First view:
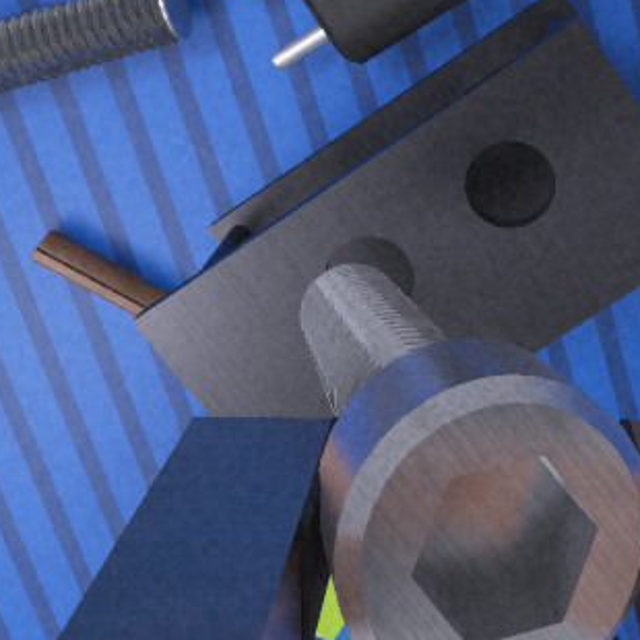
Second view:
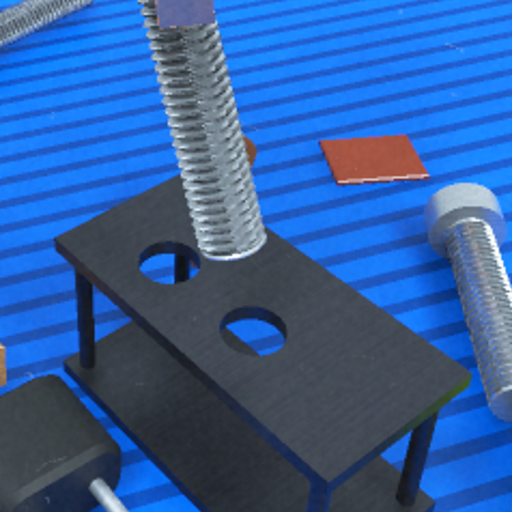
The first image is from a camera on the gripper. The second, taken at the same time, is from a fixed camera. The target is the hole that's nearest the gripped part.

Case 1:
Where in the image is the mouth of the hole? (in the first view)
(369, 278)
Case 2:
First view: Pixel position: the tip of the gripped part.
(349, 311)
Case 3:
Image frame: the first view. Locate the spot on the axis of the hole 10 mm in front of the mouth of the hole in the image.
(362, 301)
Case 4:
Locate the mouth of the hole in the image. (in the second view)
(253, 330)
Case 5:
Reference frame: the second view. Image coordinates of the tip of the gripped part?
(233, 245)
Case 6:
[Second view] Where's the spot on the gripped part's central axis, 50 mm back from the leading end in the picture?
(185, 42)
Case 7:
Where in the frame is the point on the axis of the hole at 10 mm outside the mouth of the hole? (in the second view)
(255, 301)
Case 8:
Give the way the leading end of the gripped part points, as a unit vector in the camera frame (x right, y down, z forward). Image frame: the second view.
[0.26, 0.90, 0.34]
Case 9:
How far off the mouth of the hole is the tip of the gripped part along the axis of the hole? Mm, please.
28 mm
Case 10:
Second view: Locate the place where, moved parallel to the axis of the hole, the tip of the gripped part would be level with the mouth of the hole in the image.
(227, 330)
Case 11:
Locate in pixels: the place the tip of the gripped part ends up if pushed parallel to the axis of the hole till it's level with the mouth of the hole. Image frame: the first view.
(370, 246)
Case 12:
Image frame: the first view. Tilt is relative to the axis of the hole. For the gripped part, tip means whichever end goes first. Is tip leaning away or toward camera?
away
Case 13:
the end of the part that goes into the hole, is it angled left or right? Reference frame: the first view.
left
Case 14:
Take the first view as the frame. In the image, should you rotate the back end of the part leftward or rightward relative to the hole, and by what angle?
Leftward, 11°
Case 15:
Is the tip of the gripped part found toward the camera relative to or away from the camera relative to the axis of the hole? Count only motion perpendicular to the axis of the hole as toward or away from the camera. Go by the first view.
toward
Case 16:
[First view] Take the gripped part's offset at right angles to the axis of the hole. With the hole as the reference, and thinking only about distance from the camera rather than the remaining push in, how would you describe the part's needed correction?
Further from the camera
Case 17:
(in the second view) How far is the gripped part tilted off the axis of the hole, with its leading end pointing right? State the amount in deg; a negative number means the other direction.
15
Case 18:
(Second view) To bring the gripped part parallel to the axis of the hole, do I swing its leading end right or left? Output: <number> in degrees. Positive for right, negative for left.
-15
